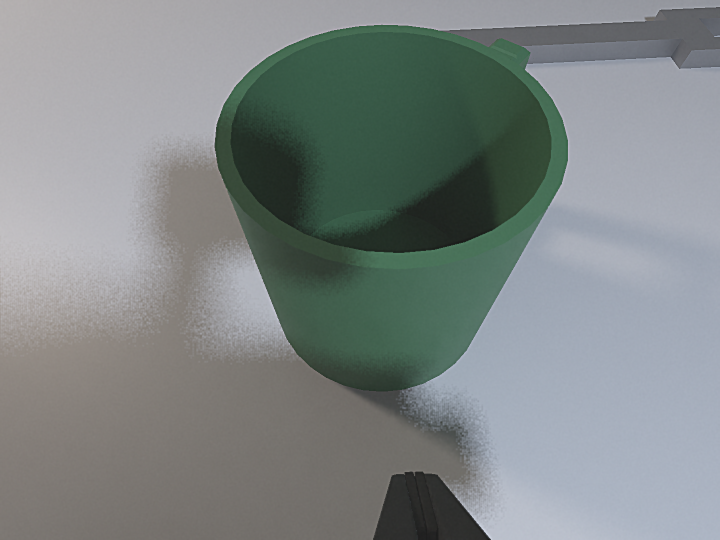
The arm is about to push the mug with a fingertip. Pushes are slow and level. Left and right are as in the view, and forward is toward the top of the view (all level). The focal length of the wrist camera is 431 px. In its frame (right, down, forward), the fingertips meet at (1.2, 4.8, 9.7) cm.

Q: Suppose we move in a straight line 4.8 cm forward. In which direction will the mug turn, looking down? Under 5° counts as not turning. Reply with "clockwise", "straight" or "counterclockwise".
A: straight

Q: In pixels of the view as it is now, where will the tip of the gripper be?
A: (402, 296)
